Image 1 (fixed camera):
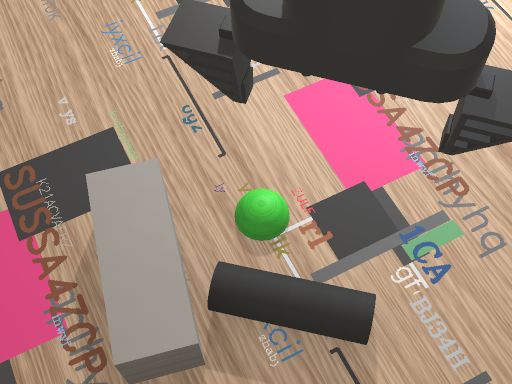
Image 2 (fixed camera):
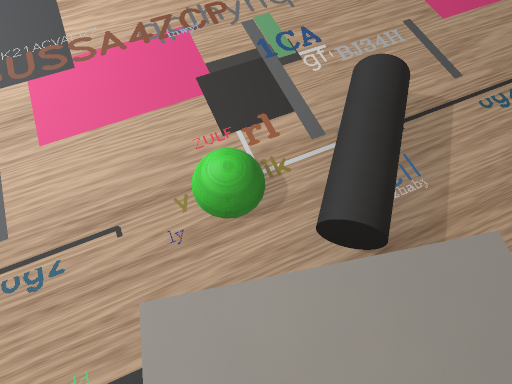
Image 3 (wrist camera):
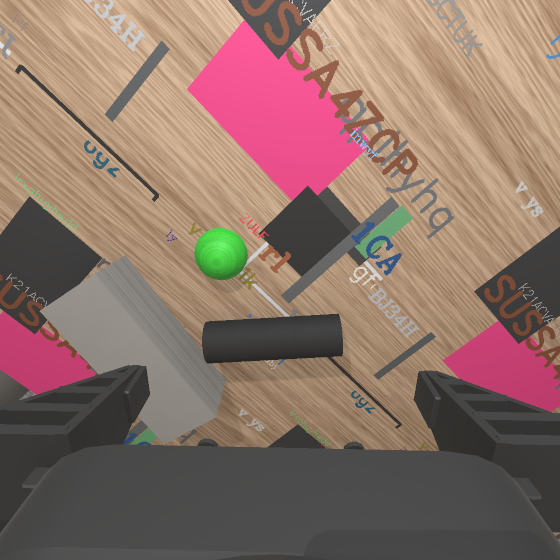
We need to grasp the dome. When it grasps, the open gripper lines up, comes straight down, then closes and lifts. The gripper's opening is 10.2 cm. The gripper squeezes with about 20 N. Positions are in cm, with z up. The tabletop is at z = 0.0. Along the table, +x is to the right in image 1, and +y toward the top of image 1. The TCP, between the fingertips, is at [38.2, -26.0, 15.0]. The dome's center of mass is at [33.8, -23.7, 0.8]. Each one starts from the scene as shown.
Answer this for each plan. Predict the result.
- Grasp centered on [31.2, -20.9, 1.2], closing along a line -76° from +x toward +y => A finger catches its edge, and pushes it aside.
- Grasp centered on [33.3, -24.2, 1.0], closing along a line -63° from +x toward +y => A finger hits the rod on the way in.
